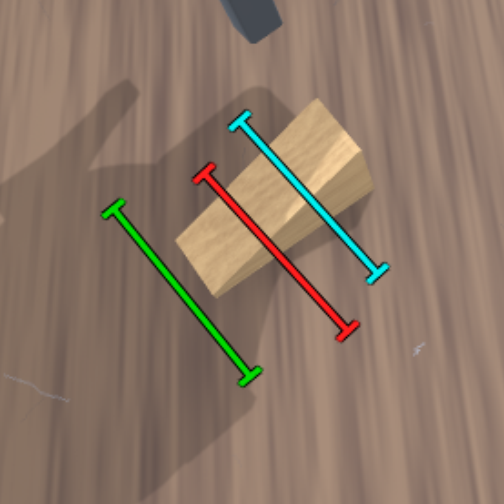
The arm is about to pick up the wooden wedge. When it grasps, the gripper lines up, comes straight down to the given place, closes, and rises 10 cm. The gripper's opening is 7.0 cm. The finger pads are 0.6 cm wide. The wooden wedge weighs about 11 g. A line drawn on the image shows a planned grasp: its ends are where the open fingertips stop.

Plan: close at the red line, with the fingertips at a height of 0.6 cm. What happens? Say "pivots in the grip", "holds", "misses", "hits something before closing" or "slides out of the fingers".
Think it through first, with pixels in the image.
Open fingertips: (204, 173) and (347, 331)
Way in: clear.
The fingers overlap it by 0.6 cm from their tips.
Width at the pads: 2.3 cm
Once gripped, the pads press on it about 10° from head-on.
Weight: about 11 g
Center of mass: (291, 190), 1.6 cm horizontally from the middle of where it's gripped
The pads can hold that.
Answer: holds
